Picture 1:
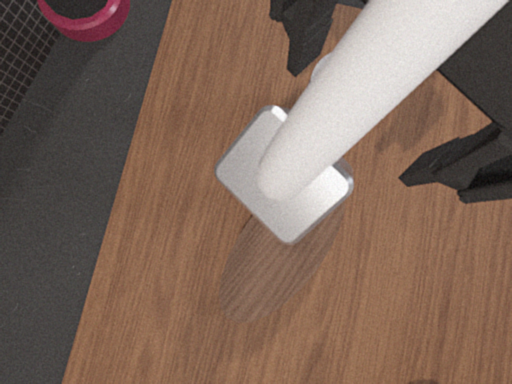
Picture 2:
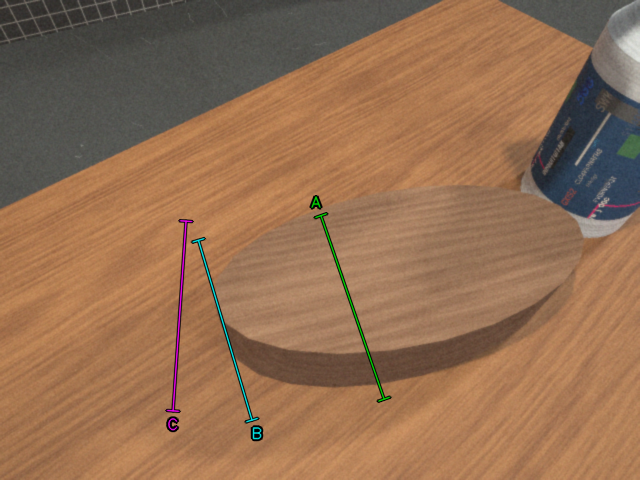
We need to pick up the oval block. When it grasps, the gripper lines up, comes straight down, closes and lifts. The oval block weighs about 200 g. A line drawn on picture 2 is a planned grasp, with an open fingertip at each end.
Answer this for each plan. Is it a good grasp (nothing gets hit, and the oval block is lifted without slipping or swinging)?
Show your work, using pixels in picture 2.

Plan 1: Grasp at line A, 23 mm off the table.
Open fingertips: [320, 215] and [384, 399]
Way in: clear.
The fingers overlap it by 15 mm from their tips.
Width at the pads: 71 mm
Once gripped, the pads press on it head-on.
Weight: about 200 g
Center of mass: [400, 281], 25 mm horizontally from the middle of where it's gripped
The pads can hold that.
Answer: Yes.
